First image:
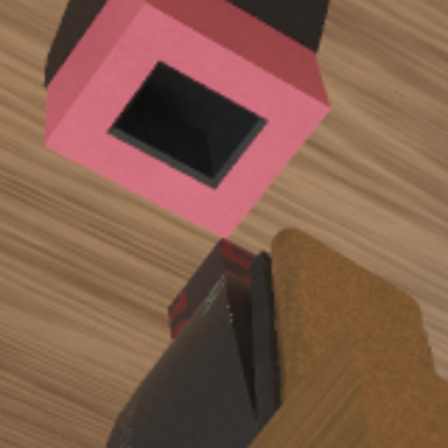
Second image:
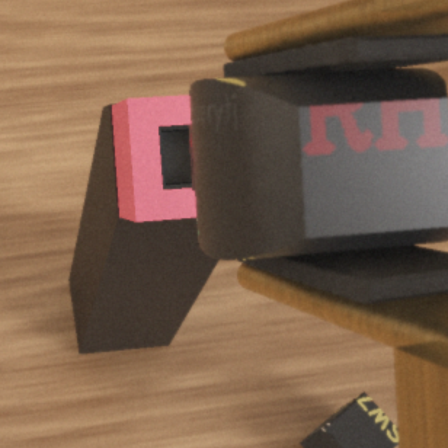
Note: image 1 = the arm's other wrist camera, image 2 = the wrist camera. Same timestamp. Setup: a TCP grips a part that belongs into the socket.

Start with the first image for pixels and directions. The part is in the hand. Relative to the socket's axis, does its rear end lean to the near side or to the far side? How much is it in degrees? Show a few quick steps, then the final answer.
If it were straight, the part would be seen about 38° from end-on
It's seen about 36° from end-on
Its rear end leans 38 - 36 = 2° to the near side, so its tip points to the far side
Final answer: 2° to the near side
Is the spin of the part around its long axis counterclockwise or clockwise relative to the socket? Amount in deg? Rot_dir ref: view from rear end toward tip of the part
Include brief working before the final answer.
Across its tip, its midline runs from (205, 260) to (280, 298)
Matched to the socket, that would run from (205, 260) to (280, 298)
So it's rolled about 0°
Final answer: 0°
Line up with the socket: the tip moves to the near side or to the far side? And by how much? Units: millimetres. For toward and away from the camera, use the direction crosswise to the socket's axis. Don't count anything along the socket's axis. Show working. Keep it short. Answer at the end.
The first image: tip at (243, 280), socket at (187, 126)
The second image: tip at (226, 154), socket at (202, 155)
Let g be the gap along the axis, d the offset away from the first image's camera, and s the offset to the right in the first image
s ≈ 4.4 mm
In the first image it looks 18.4 mm out along the axis: 0.52 g + 0.85 d - 0.02 s = 18.4
In the second image it looks 3.9 mm out along the axis: 0.31 g - 0.61 d - 0.72 s = 3.9
Solving: g = 29.8 mm, d = 3.5 mm
Final answer: 3.5 mm to the near side
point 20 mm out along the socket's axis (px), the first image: (197, 212)
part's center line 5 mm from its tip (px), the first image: (248, 305)
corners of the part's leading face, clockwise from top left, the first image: (222, 237), (298, 275), (262, 321), (187, 284)
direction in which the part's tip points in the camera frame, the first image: [-0.13, -0.39, 0.91]
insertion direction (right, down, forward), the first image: [-0.09, -0.43, 0.90]
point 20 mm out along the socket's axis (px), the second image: (238, 152)
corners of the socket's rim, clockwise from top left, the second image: (162, 130), (237, 125), (242, 180), (166, 185)
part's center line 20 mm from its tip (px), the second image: (278, 158)
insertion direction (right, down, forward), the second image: [-0.11, 0.05, 0.99]
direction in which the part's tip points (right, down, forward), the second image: [-0.11, -0.01, 0.99]
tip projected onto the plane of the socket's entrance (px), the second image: (176, 157)
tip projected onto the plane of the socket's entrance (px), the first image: (222, 144)
